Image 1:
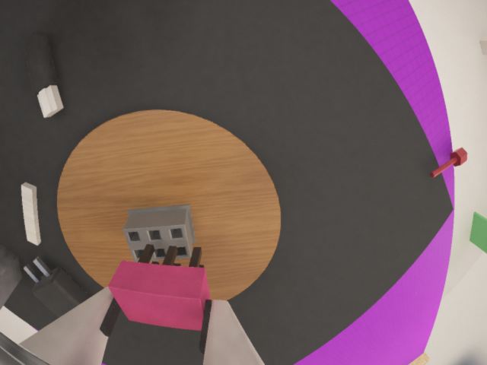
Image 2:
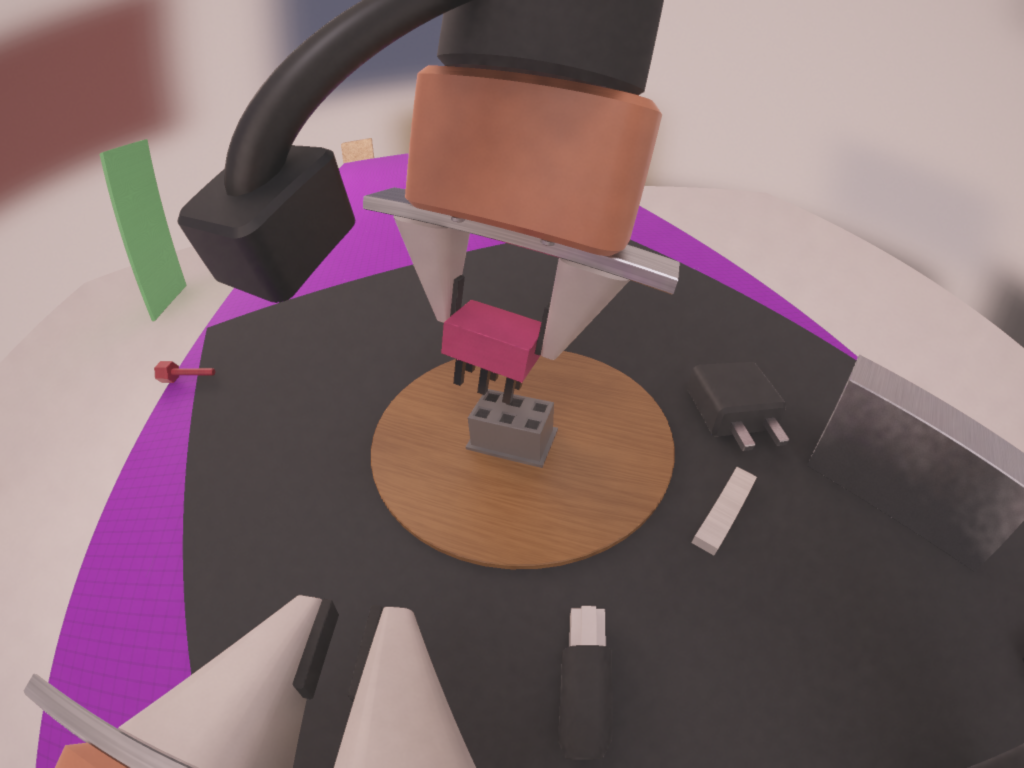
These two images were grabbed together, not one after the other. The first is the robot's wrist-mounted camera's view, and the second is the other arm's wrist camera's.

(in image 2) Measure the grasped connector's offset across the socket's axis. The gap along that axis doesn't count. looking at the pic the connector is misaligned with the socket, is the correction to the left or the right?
to the right
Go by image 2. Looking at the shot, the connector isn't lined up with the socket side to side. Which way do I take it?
Right
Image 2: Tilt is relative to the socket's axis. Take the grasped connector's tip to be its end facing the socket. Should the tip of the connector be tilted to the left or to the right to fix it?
The tip should be tilted to the right.
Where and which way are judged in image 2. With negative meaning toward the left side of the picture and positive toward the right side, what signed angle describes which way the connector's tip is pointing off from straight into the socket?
-11°
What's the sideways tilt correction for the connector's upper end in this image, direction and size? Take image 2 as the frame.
Left, 11°
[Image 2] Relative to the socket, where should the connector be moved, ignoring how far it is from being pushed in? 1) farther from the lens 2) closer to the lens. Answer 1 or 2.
2
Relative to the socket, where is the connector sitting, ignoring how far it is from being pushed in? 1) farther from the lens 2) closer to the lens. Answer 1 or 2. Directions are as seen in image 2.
1
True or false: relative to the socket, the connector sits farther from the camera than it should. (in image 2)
True
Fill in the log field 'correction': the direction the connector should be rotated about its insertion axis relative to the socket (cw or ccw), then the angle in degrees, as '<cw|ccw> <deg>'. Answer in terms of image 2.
ccw 2
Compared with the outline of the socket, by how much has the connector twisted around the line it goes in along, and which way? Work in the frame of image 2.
Clockwise, 2°.
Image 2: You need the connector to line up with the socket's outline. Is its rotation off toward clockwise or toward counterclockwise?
It's off toward clockwise.
